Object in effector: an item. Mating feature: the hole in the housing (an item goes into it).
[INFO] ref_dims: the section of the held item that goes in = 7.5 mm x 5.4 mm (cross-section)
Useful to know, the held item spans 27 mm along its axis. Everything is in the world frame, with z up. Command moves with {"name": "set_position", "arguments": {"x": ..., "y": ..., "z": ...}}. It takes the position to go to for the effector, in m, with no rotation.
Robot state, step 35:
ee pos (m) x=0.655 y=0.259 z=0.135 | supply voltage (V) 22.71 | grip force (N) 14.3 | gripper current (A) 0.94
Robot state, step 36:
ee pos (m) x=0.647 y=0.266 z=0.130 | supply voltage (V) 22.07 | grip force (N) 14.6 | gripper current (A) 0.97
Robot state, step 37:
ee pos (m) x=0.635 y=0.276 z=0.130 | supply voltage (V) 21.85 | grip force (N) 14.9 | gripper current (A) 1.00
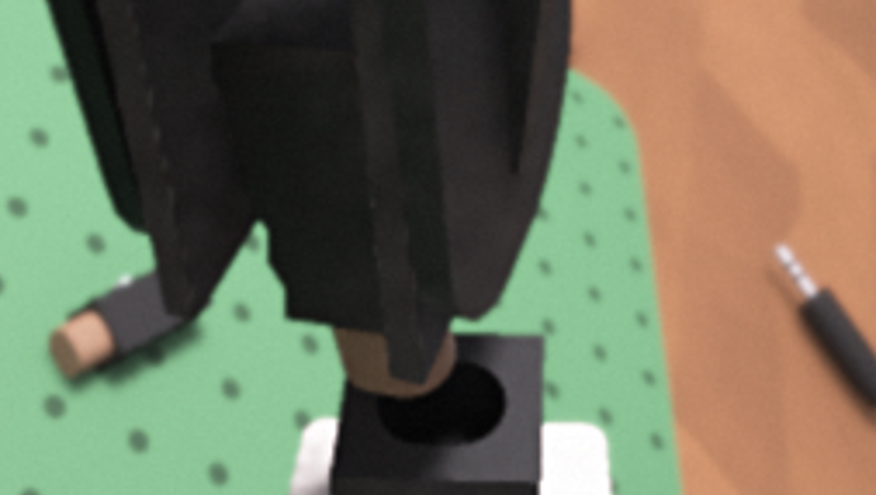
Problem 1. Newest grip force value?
14.9 N

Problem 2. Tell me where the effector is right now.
x=0.635 y=0.276 z=0.130

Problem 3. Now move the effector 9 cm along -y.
{"name": "set_position", "arguments": {"x": 0.635, "y": 0.186, "z": 0.130}}
